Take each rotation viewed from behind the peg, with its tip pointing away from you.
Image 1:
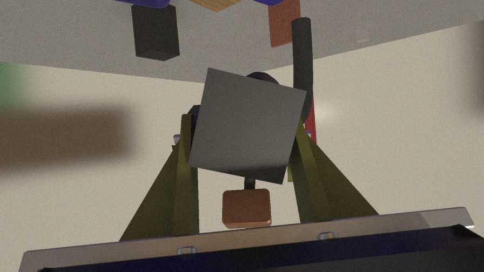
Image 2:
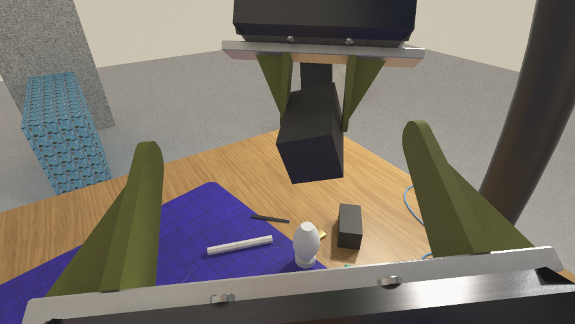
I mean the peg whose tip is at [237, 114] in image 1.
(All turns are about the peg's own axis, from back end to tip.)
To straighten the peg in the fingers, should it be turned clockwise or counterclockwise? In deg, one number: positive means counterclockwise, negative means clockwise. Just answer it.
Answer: 17

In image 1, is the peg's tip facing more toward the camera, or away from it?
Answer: Away

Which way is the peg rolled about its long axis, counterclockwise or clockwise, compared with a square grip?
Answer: Clockwise
